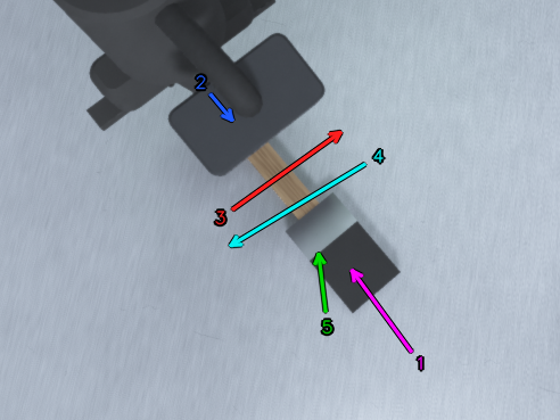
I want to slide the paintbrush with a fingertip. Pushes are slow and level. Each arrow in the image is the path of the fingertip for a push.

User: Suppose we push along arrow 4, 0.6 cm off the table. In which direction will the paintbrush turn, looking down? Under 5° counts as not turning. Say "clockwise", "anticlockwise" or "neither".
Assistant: anticlockwise
